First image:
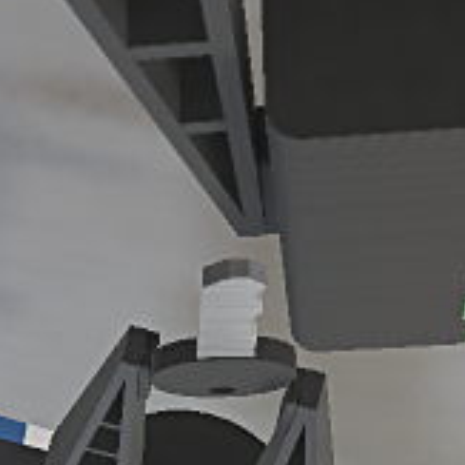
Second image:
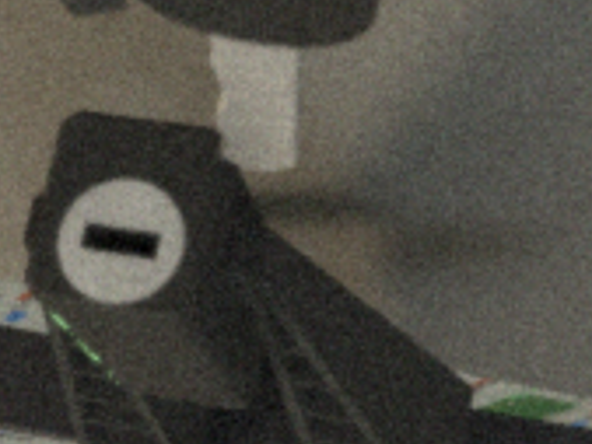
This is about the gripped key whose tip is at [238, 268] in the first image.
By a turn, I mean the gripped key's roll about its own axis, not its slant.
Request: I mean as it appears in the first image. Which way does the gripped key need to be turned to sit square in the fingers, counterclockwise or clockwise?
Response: clockwise

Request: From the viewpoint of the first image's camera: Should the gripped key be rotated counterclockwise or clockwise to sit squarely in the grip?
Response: clockwise

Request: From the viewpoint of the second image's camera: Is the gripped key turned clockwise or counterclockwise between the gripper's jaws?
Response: clockwise
